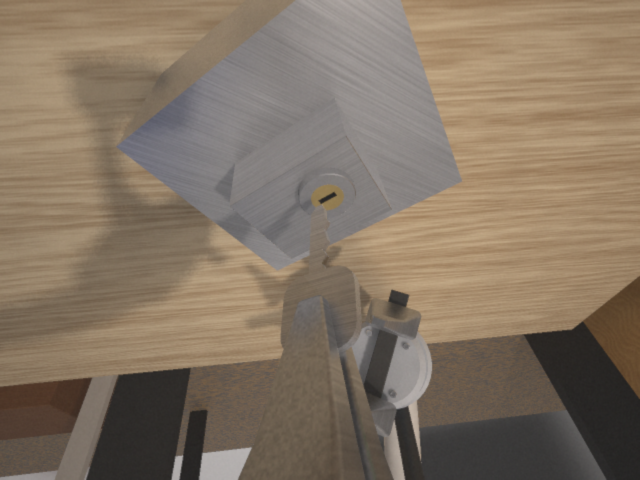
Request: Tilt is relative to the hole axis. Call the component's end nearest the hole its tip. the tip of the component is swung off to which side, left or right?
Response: right

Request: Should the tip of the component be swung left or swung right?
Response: It should be swung left.

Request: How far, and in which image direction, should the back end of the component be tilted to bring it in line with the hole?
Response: 7° to the right

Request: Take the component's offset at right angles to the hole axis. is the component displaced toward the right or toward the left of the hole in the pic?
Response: toward the left

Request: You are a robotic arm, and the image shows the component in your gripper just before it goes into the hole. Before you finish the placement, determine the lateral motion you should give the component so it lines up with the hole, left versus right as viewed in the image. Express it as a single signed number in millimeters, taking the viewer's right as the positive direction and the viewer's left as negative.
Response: +3.1 mm

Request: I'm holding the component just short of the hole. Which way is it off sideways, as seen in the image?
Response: Left.

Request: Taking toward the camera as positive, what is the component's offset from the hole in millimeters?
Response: 3.1 mm

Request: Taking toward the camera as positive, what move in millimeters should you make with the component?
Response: -3.1 mm

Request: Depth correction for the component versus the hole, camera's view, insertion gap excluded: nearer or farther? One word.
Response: farther

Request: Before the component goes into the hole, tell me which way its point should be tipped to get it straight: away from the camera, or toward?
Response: Away

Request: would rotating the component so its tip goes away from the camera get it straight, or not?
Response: yes
